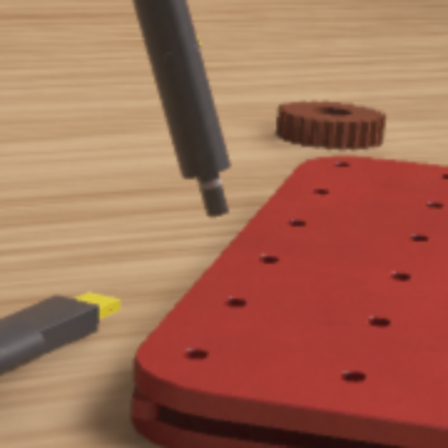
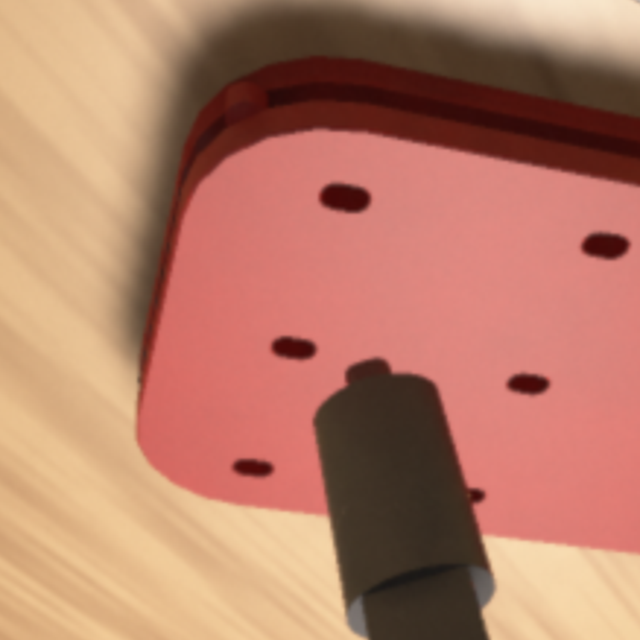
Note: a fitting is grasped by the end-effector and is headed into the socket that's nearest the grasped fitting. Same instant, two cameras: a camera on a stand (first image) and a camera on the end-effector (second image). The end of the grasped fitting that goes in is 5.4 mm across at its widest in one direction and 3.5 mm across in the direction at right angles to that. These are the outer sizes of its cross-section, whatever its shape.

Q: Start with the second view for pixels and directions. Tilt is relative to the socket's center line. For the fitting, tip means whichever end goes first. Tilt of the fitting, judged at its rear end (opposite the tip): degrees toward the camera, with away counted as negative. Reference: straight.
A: 20°
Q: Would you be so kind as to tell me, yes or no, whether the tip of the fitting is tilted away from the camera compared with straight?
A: Yes
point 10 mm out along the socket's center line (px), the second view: [347, 260]
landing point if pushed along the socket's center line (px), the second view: [361, 211]
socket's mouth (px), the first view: [195, 354]
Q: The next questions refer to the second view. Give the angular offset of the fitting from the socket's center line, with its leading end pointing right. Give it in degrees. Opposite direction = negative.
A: -6
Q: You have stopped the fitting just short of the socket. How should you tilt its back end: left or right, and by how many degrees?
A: Left, 6°
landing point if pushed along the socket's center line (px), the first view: [207, 351]
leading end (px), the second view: [367, 372]
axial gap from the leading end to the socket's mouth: 24.9 mm
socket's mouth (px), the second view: [345, 198]
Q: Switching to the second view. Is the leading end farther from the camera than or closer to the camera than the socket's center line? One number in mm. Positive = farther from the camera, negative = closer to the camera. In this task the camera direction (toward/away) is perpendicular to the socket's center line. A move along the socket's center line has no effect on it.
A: 2.3
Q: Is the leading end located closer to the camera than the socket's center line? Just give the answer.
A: no
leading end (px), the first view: [218, 214]
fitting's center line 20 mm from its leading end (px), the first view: [186, 99]
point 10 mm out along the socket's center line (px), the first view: [199, 300]
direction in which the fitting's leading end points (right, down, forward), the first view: [0.28, 0.90, 0.34]
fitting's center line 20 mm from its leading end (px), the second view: [391, 473]
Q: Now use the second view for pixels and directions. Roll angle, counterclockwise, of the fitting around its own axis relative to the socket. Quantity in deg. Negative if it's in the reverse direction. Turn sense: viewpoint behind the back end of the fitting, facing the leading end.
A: 29
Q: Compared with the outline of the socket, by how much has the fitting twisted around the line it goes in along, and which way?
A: Anticlockwise, 29°.
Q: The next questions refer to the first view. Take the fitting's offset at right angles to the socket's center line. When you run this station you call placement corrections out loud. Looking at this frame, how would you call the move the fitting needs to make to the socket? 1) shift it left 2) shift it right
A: 1
